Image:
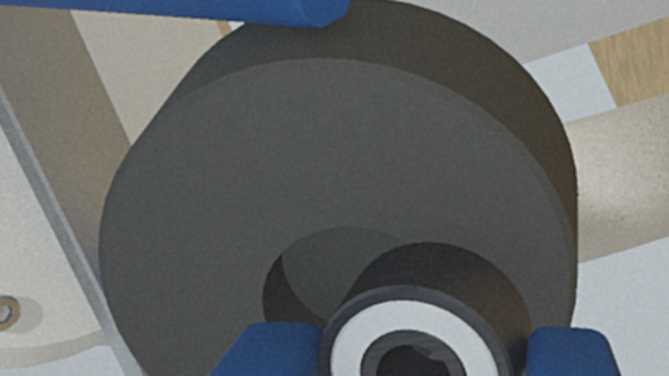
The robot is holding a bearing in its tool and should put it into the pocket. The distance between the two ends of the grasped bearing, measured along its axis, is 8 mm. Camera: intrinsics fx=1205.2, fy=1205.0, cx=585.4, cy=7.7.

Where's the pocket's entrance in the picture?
[355, 307]
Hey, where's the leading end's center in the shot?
[438, 328]
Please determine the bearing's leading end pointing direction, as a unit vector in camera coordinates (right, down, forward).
[0.15, -0.28, 0.95]
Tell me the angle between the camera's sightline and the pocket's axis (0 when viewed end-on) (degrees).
36
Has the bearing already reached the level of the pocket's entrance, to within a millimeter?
no
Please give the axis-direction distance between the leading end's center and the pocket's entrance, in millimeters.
5.0
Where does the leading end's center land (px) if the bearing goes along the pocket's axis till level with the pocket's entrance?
[444, 295]
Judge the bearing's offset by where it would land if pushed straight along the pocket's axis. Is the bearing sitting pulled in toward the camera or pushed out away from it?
Pulled in toward the camera, 3.3 mm.
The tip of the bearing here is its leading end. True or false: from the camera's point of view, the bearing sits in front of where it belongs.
True
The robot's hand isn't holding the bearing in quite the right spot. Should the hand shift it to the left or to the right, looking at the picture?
It should shift it to the left.
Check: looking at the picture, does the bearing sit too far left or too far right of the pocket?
Too far right
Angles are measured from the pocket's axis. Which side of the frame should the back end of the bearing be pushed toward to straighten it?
Right
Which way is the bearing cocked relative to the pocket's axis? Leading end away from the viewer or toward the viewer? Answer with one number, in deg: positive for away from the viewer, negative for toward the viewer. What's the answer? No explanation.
2
